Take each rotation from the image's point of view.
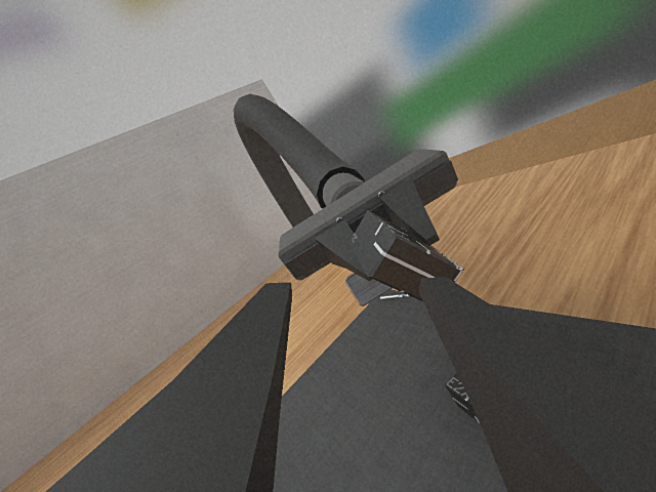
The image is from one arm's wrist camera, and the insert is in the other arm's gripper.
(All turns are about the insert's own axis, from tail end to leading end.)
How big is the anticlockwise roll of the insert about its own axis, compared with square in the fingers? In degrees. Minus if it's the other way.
31
